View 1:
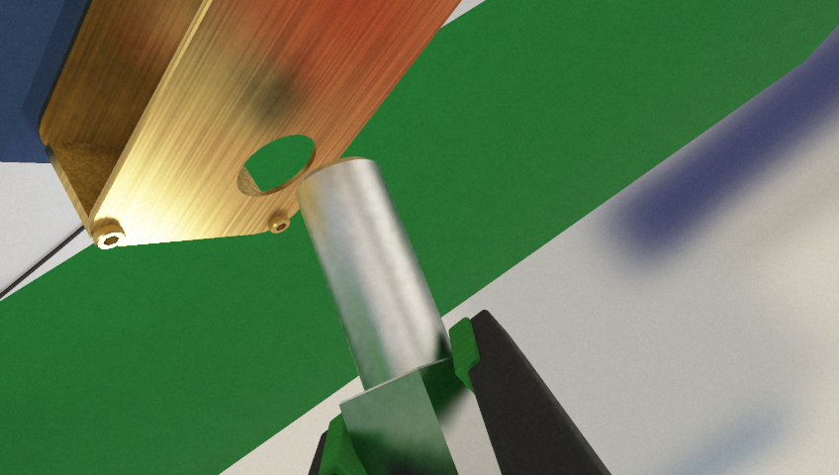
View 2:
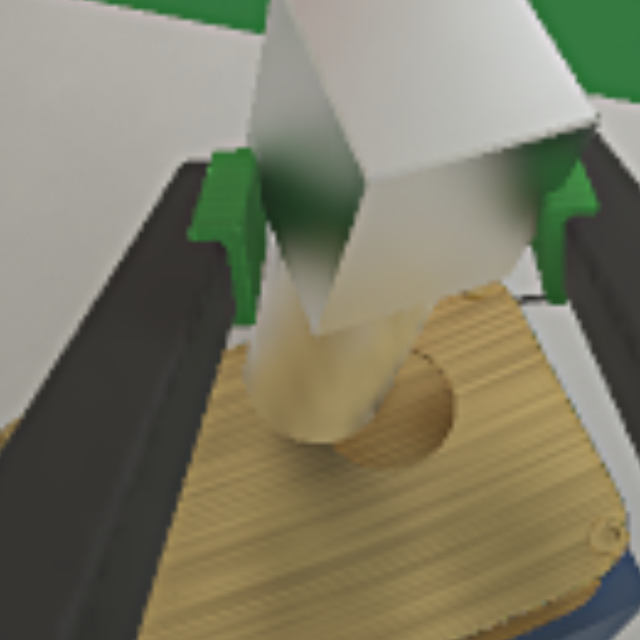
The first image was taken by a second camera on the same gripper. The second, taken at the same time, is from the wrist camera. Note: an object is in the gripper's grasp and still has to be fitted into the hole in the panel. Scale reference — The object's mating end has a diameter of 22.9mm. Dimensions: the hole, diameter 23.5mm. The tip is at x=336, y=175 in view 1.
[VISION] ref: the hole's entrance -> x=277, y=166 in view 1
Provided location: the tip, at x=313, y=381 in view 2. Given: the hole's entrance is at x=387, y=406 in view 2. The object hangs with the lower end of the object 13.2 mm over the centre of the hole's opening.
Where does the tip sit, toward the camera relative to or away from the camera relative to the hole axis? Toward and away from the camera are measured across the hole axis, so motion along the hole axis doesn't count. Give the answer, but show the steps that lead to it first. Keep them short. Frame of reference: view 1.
View 1: tip at x=336, y=175, hole at x=277, y=166
View 2: tip at x=313, y=381, hole at x=387, y=406
Let g be the gap along the axis, d the offset away from view 1's camera, and s the offset to the right in view 1
s ≈ 11.0 mm
In view 1 it looks 9.7 mm out along the axis: 0.86 g + 0.52 d - 0.02 s = 9.7
In view 2 it looks 6.0 mm out along the axis: 0.34 g + 0.87 d + 0.34 s = 6.0
Solving: g = 13.0 mm, d = -2.5 mm
Answer: toward

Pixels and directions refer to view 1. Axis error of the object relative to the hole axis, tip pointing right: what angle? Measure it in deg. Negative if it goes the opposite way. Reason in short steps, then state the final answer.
Tip at x=336, y=175
50 mm back along its center line: x=406, y=361
If it were straight, that would be at x=450, y=334
The difference has a component of 51.9 px left
At about 4.32 px/mm, that's 51.9 / 4.32 = 12.0 mm
Its back end leans asin(12.0 / 50) = 14° that way, so its tip points right
Answer: 14

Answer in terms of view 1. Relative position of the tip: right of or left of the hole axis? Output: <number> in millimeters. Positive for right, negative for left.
11.0

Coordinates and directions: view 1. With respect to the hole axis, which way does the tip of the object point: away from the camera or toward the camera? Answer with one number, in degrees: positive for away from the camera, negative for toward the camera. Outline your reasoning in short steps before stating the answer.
If it were straight, the object would be seen about 63° from end-on
It's seen about 67° from end-on
Its back end leans 67 - 63 = 4° away from the camera, so its tip points toward the camera
Answer: -4
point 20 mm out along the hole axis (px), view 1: x=317, y=223
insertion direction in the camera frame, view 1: [-0.57, -0.76, 0.31]
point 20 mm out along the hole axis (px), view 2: x=380, y=364
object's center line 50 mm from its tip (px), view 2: x=368, y=232
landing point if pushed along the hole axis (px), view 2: x=322, y=408
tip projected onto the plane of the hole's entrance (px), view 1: x=309, y=139
